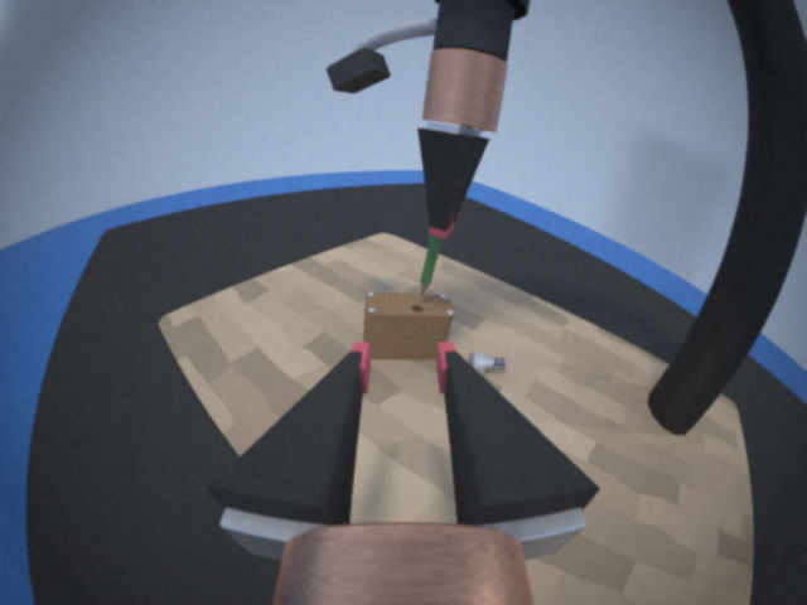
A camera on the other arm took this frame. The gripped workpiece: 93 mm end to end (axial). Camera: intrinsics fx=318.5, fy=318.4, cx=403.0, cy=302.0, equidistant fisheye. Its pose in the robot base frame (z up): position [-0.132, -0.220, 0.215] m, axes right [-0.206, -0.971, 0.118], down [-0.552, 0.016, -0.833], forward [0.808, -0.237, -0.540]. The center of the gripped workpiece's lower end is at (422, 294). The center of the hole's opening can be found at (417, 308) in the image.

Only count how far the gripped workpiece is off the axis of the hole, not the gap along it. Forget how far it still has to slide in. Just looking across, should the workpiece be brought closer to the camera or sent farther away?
closer
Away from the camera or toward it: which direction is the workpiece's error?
Away from the camera.
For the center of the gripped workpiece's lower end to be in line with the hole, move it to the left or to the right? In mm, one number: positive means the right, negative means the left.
-2.1
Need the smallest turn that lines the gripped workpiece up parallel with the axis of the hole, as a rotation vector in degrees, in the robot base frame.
[-2, 4, 0]
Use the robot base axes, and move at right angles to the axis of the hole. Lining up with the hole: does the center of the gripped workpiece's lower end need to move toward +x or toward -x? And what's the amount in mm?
9.1 mm -x
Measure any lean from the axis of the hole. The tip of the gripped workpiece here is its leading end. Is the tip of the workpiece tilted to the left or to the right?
The tip is tilted to the left.
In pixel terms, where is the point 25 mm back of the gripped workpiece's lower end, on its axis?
(427, 272)
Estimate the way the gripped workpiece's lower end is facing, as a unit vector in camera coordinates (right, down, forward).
[-0.17, 0.79, 0.58]
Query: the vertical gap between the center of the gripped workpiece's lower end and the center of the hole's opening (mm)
9.1
